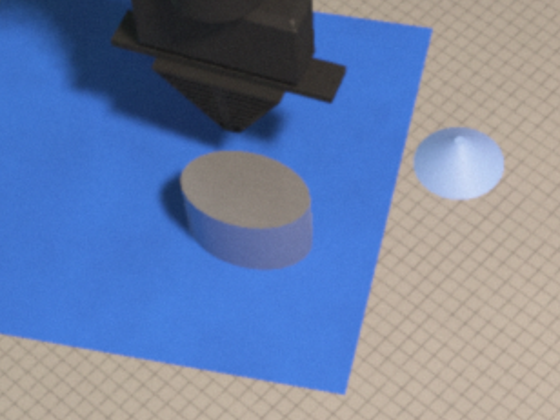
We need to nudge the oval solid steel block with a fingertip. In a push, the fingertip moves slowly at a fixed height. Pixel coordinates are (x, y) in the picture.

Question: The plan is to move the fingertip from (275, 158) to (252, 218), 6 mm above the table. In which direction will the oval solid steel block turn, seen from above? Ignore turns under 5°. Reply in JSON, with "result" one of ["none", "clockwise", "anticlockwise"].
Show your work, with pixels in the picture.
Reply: In the picture, it goes mostly down.
The center of mass is at (247, 210). Projected to the push's height, it's at (249, 225).
The push's line passes through the center of mass.
Pushing down, through the center of mass, slides it with almost no turn.
Answer: {"result": "none"}
